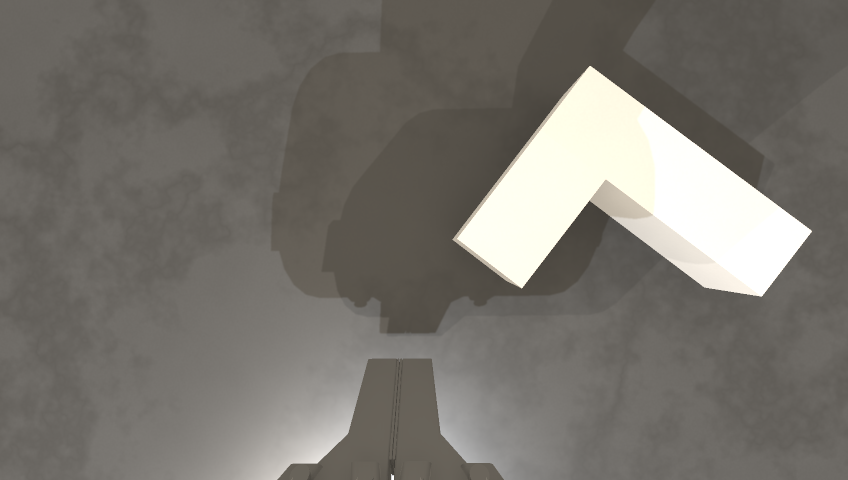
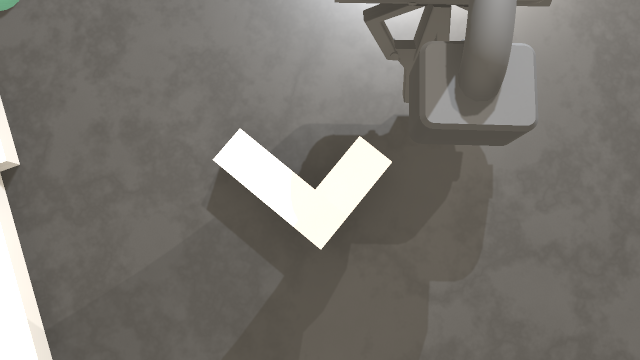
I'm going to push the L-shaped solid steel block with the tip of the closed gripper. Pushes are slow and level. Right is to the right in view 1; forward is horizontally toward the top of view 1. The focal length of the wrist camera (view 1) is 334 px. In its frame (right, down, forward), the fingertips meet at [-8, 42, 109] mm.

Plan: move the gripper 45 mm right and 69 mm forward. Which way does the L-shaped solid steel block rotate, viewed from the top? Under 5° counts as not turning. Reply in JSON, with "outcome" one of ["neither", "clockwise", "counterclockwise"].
{"outcome": "clockwise"}
